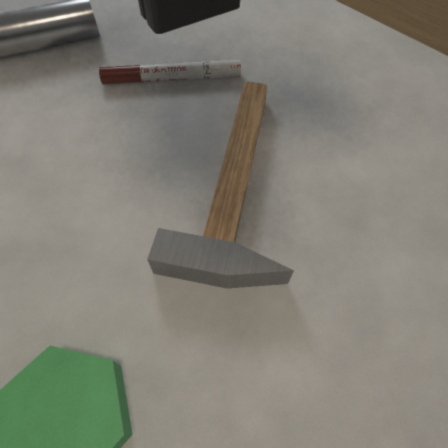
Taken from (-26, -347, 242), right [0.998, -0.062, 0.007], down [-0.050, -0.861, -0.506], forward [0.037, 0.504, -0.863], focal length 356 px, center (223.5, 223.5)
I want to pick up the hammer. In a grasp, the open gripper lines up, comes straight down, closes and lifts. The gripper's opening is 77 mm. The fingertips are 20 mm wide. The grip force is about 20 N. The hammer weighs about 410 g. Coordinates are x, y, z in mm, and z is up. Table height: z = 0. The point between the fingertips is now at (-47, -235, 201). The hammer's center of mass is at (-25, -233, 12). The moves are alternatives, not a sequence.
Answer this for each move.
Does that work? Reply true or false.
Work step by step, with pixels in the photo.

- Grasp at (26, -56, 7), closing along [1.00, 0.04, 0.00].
Open fingertips: (217, 89) and (294, 85)
Their height above the table: 7 mm
Way in: clear.
The fingers overlap it by 12 mm from their tips.
They meet a corner or a slope.
That's too steep for friction to hold.
Answer: false

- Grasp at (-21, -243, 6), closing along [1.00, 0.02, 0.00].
Open fingertips: (164, 268) and (271, 260)
Their height above the table: 6 mm
Way in: a finger hits the hammer at (160, 244).
Answer: false
